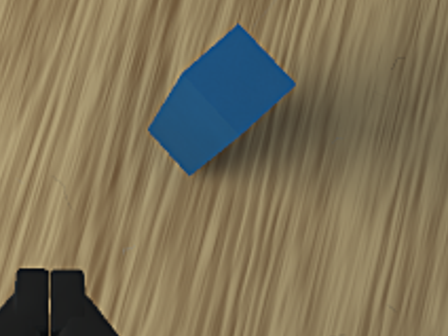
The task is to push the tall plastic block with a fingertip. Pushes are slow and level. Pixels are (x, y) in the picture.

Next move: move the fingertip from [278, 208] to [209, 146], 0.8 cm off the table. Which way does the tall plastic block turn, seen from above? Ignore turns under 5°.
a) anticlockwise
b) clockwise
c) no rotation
c
